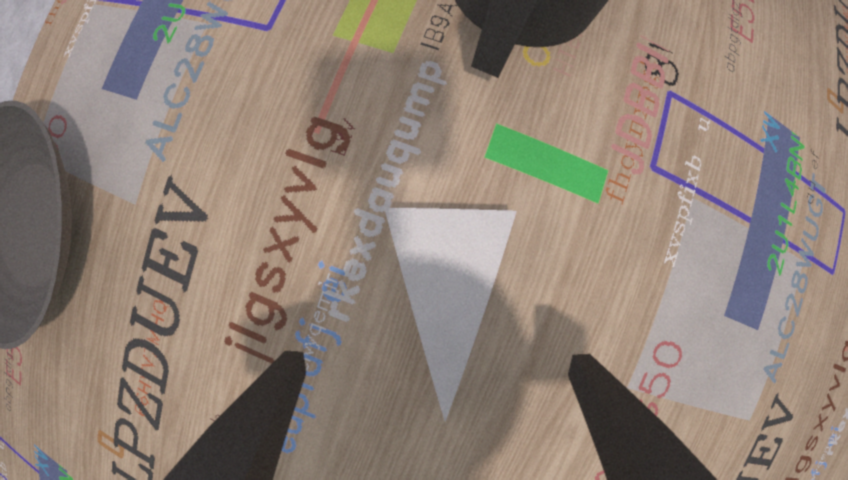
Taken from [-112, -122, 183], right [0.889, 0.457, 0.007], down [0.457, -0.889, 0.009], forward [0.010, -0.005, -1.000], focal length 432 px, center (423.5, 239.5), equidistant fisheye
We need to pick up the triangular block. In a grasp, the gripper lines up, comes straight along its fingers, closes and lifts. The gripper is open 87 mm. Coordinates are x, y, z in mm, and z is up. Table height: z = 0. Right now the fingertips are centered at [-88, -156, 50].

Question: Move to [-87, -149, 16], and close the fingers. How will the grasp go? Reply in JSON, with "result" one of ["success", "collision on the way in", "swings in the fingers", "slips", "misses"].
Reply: {"result": "slips"}

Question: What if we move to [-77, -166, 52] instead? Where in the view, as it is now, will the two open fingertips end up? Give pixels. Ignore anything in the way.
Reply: [321, 402] and [583, 401]

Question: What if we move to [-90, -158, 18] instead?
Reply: [321, 340] and [539, 343]
